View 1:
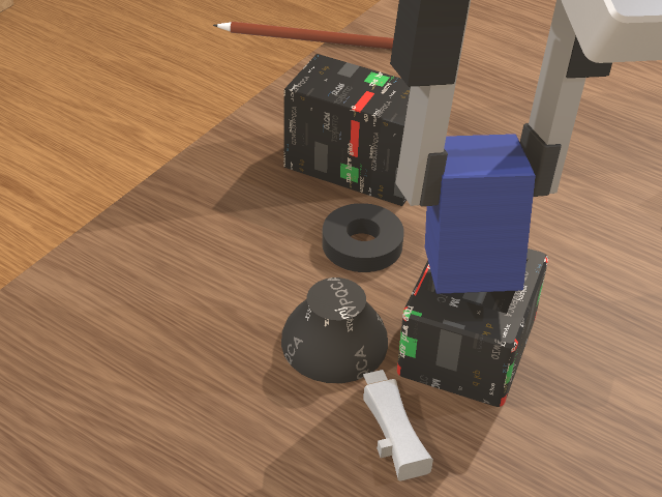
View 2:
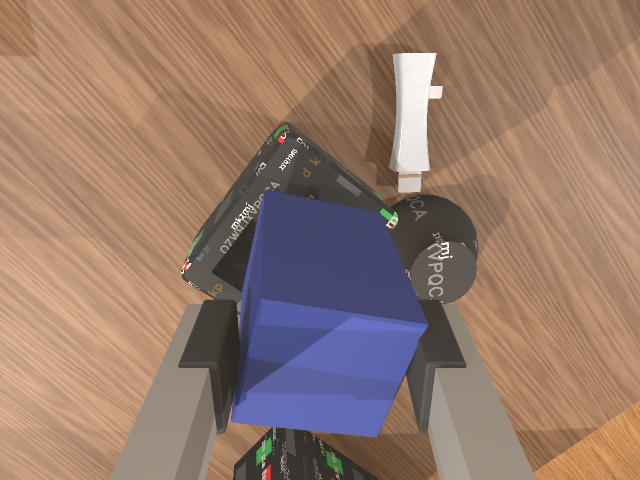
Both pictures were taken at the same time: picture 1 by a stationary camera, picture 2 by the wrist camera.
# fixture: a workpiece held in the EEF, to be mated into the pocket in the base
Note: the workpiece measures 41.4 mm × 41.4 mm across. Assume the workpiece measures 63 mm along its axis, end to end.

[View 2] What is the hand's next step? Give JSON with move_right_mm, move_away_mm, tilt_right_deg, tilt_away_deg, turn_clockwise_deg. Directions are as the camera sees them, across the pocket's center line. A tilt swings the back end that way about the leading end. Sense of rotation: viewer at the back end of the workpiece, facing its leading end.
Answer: {"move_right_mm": -9.1, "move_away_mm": 7.3, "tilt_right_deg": 3, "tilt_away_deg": -11, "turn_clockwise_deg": 25}

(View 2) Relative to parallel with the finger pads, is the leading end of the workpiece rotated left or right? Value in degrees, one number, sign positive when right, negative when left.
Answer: -5

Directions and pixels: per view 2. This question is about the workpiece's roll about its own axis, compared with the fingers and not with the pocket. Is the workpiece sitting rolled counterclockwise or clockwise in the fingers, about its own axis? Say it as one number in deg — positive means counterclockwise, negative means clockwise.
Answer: -15

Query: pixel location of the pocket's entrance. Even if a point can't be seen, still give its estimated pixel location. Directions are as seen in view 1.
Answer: (477, 273)

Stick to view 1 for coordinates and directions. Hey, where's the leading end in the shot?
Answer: (472, 269)

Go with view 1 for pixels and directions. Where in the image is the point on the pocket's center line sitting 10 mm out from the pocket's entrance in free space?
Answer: (479, 259)

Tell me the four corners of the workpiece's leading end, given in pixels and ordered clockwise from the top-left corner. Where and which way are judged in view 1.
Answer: (426, 249), (504, 246), (521, 290), (437, 293)

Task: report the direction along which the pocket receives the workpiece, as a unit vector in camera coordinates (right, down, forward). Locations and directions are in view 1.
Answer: [-0.03, 0.73, 0.68]

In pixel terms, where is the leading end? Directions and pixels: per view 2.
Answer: (309, 250)

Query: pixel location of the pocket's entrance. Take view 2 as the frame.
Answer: (286, 261)

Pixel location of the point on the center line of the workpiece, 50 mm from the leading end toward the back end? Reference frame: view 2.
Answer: (321, 343)

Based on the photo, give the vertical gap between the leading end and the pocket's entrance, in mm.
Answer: 13 mm

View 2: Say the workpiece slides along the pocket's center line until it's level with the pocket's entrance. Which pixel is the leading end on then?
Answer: (306, 239)

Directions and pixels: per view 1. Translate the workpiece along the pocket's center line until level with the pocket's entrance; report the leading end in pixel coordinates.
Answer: (469, 288)

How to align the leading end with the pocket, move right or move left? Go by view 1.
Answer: Right

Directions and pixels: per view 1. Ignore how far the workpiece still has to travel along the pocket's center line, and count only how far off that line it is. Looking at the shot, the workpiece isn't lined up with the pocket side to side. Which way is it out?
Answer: Left
